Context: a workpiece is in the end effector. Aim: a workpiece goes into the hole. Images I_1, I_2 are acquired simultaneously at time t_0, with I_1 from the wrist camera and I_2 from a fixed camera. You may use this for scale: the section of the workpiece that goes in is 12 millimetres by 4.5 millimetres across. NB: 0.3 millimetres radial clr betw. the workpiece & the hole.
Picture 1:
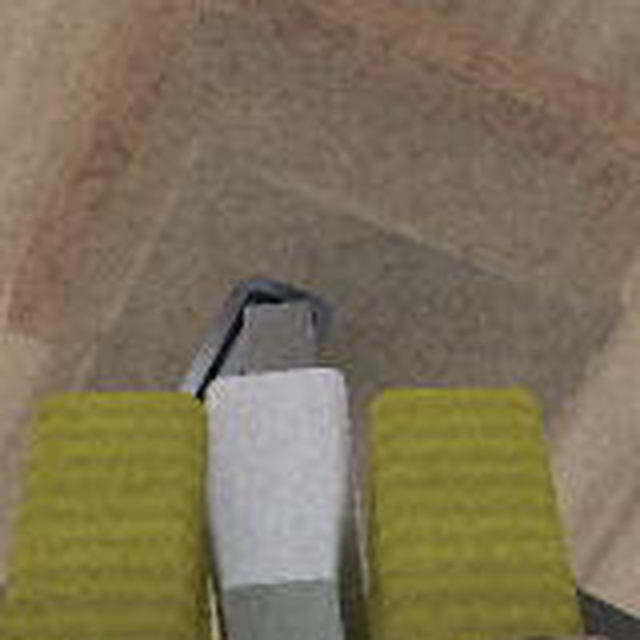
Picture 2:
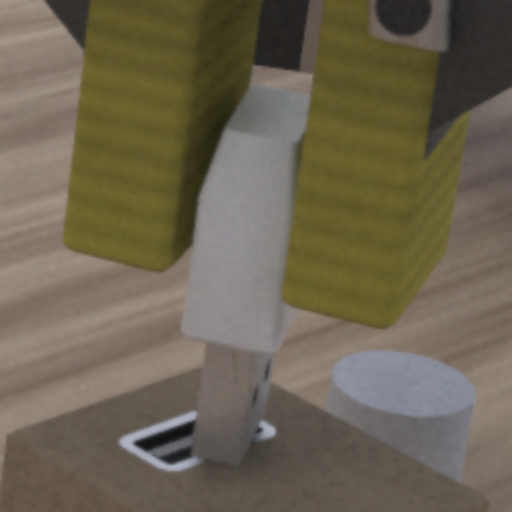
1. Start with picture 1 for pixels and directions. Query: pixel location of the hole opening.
(247, 372)
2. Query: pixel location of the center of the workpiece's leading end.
(286, 376)
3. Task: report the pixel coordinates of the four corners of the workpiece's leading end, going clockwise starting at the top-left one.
(243, 305), (309, 298), (327, 446), (263, 452)
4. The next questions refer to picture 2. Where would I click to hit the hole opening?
(198, 437)
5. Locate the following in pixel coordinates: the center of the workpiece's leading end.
(228, 434)
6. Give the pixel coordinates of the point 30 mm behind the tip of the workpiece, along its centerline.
(272, 125)
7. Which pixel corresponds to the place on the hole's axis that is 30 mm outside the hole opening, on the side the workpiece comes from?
(240, 129)
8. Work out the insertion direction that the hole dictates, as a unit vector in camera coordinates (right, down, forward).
[-0.10, 0.92, 0.37]
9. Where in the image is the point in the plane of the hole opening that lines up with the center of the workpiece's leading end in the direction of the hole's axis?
(227, 443)
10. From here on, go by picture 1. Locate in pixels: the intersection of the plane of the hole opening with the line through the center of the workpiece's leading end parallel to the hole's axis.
(286, 369)
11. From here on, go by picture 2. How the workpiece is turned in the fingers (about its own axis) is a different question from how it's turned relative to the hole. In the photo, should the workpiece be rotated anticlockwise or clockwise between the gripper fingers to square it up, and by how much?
It should be rotated 6° clockwise between the fingers.
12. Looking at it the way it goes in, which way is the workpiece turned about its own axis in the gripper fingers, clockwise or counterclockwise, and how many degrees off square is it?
6° counterclockwise
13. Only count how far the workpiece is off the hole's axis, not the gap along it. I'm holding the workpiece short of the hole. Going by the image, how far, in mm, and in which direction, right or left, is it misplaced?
3 mm, right
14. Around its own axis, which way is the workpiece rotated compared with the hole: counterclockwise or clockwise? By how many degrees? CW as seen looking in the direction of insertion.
Counterclockwise, 31°
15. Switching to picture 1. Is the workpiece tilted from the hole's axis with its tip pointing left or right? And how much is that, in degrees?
0°
